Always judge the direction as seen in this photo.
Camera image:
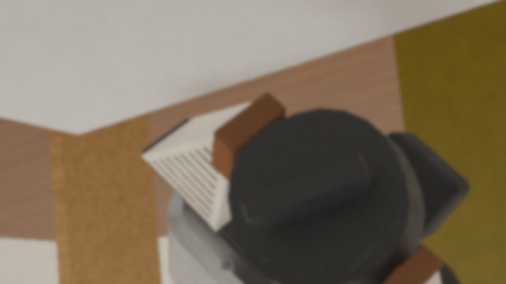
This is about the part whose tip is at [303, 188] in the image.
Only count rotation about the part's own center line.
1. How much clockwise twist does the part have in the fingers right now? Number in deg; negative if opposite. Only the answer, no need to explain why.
+25
